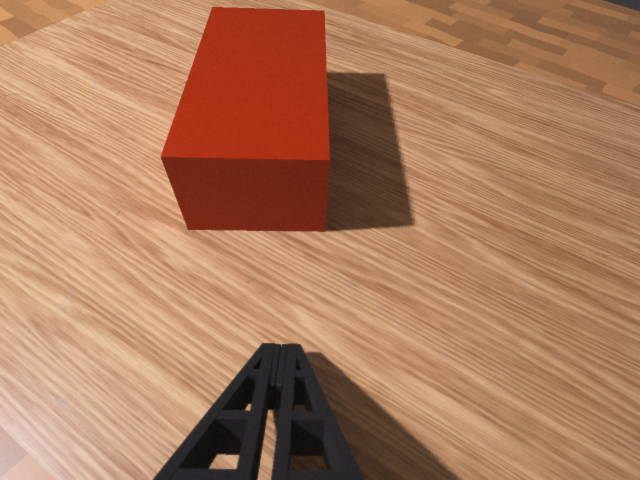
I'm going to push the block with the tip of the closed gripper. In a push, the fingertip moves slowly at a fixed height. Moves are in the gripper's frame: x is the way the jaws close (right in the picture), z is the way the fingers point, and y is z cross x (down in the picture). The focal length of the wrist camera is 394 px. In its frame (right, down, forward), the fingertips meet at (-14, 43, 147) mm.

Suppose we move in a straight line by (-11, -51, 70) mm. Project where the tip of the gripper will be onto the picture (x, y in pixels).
(270, 187)

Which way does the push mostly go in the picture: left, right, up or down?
up

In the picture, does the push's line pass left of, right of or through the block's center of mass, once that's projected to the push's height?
Through it

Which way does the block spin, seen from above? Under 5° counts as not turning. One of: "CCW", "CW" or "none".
none
